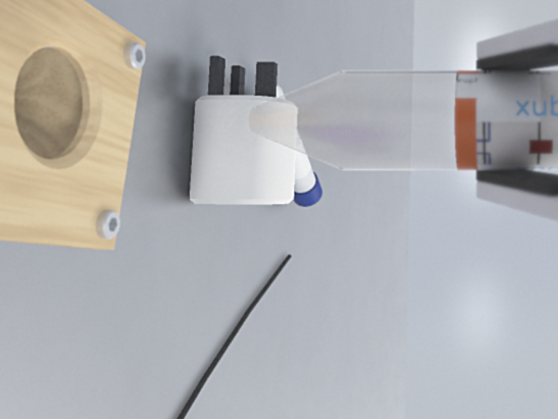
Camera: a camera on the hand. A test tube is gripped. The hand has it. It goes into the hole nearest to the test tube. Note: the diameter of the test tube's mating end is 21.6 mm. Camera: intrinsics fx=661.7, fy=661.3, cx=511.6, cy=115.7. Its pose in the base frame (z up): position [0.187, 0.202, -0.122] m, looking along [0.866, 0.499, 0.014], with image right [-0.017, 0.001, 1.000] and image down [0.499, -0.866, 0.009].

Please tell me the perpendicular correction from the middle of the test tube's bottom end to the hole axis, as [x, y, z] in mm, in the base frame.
[-5.5, 0.6, 0.0]

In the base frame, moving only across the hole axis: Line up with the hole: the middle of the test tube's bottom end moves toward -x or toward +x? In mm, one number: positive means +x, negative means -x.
-6

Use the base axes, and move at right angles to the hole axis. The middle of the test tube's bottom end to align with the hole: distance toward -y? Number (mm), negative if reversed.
-1

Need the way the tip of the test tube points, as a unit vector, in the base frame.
[0.00, -0.01, -1.00]

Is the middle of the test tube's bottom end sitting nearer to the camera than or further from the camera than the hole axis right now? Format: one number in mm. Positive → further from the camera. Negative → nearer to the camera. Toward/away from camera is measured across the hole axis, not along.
5

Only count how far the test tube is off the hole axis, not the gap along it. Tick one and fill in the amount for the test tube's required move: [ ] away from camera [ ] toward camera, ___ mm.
Toward camera, 5 mm

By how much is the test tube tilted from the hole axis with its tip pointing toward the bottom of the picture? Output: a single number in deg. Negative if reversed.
0.5
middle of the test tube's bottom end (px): (253, 120)
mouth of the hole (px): (62, 103)
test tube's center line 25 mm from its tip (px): (369, 120)
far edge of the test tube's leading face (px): (258, 120)
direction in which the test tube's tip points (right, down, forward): [-1.00, 0.00, -0.01]

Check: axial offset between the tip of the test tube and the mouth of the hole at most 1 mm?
no
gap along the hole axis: 38 mm
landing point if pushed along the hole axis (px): (76, 118)
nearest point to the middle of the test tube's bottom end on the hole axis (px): (245, 104)
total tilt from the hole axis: 0.5°
